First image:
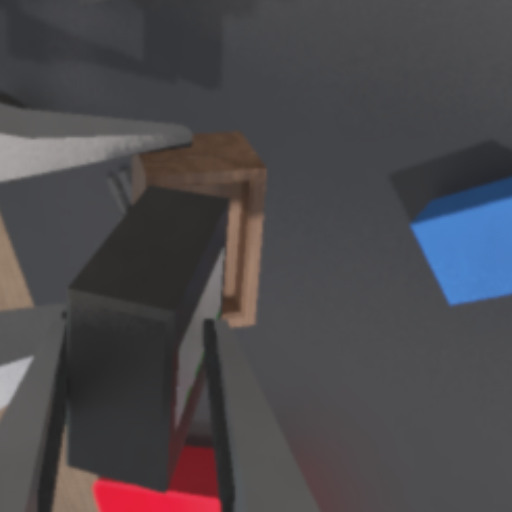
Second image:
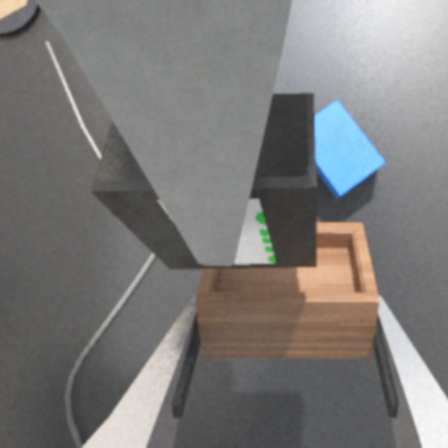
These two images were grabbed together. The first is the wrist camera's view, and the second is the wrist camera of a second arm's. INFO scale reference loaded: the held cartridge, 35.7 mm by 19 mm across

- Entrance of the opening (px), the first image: (203, 254)
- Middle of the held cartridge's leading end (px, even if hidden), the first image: (186, 259)
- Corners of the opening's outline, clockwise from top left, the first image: (161, 189), (251, 182), (241, 314), (157, 324)
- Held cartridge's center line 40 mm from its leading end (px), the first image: (126, 376)
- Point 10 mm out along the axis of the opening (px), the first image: (213, 278)
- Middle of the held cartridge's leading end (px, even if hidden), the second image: (246, 232)
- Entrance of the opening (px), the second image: (288, 257)
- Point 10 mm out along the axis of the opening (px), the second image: (289, 231)
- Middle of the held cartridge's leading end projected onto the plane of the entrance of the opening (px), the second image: (248, 280)
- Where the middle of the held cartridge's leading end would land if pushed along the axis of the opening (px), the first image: (172, 220)
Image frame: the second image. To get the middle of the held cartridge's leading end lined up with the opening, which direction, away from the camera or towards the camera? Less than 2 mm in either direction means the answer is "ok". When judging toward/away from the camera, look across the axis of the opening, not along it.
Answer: Away
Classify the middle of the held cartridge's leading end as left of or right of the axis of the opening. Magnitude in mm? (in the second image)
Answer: Left, 11.6 mm
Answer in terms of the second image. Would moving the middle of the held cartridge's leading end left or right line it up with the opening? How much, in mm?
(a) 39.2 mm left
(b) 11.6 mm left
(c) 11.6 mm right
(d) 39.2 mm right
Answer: c
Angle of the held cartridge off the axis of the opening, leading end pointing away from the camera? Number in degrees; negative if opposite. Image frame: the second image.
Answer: 27.8
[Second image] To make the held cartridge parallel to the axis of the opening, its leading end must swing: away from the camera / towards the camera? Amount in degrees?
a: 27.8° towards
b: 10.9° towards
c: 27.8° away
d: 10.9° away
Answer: a
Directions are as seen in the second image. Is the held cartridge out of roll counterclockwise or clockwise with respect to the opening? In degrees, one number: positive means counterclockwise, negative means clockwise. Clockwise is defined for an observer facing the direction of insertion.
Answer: -0.6
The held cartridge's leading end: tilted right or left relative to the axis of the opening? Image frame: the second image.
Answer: Right
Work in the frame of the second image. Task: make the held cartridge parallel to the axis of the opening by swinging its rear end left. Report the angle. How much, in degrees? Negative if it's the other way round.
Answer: -5.1
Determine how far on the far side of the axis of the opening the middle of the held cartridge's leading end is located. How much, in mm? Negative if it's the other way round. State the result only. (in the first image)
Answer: -13.4
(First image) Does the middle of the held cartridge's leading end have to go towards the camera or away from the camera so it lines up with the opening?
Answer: Away
